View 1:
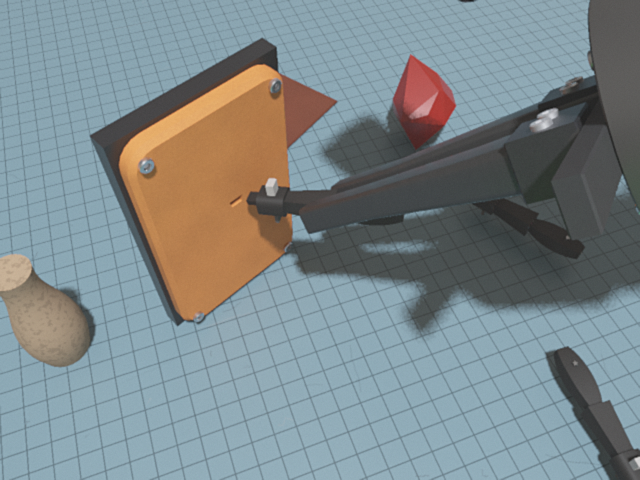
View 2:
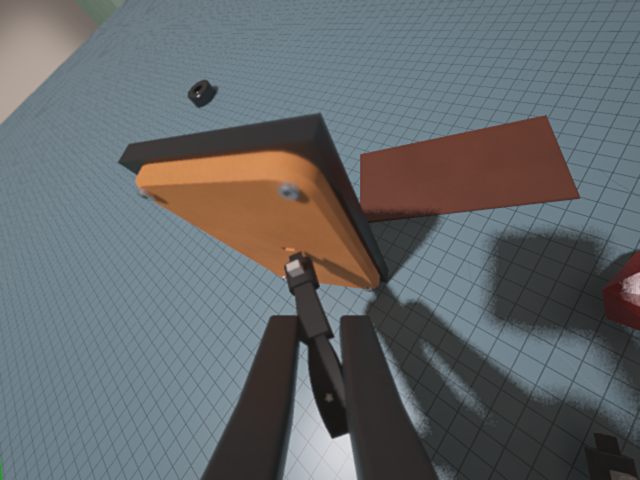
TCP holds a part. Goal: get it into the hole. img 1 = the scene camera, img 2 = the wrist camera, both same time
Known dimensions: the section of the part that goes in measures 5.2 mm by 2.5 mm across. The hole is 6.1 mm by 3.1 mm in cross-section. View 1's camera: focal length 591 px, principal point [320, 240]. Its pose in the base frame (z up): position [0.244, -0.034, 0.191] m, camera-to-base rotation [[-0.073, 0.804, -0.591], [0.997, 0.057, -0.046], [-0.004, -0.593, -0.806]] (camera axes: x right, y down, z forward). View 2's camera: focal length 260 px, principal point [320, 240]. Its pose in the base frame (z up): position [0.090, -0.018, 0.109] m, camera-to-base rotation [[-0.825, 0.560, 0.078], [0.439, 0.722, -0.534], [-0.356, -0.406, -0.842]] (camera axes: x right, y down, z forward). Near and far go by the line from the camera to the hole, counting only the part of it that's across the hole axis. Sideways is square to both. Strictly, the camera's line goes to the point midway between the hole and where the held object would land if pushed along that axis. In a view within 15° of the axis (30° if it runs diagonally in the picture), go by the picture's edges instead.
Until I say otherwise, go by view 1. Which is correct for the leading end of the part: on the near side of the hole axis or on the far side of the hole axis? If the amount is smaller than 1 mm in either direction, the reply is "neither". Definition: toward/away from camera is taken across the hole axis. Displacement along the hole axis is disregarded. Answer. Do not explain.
far side
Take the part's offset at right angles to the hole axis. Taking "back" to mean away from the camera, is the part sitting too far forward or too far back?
too far back
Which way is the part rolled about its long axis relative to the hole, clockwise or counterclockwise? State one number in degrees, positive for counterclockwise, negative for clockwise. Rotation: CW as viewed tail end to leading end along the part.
-4
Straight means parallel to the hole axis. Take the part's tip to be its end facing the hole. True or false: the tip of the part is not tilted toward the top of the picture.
True
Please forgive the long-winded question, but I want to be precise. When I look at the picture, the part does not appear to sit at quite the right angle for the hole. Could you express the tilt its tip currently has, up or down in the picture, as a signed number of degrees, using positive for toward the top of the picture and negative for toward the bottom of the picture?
-32°
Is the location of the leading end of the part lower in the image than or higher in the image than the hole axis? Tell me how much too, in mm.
3.5 mm higher
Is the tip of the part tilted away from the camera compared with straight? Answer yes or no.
no
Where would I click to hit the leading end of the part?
[248, 198]
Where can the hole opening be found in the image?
[236, 201]
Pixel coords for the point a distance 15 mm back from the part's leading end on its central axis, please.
[288, 202]
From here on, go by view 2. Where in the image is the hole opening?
[288, 249]
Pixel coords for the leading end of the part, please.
[296, 255]
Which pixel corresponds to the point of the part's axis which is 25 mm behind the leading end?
[312, 316]
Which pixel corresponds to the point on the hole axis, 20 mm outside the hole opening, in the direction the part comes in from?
[274, 301]
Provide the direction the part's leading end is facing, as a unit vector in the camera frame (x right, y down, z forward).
[-0.26, -0.74, 0.62]
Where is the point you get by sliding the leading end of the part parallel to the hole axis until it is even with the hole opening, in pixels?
[297, 250]
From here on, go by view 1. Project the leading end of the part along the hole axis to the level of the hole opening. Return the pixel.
[245, 195]
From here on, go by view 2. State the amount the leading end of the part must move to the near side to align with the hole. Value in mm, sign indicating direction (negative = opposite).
-2.0
